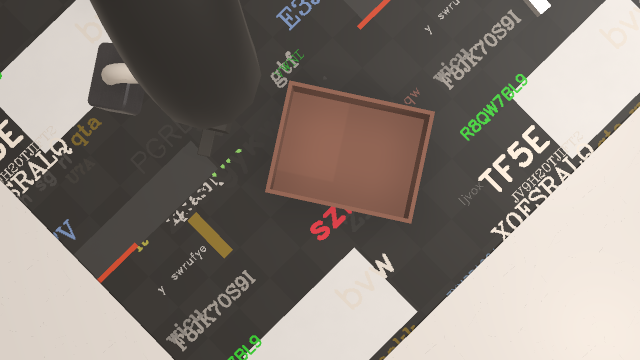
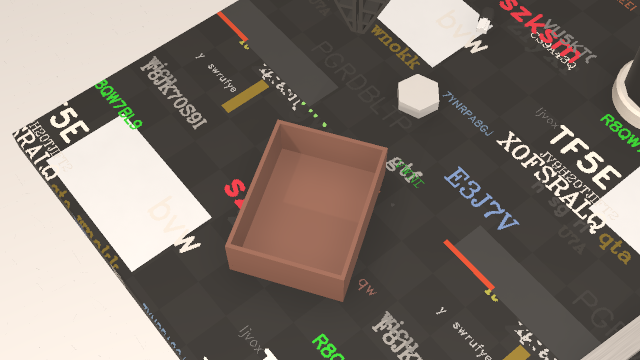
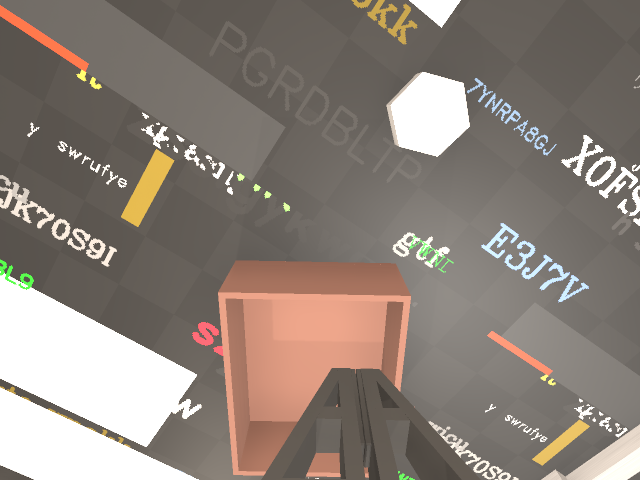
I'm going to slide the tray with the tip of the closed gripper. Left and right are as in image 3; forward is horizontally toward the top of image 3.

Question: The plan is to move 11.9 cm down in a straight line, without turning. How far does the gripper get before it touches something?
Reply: All the way
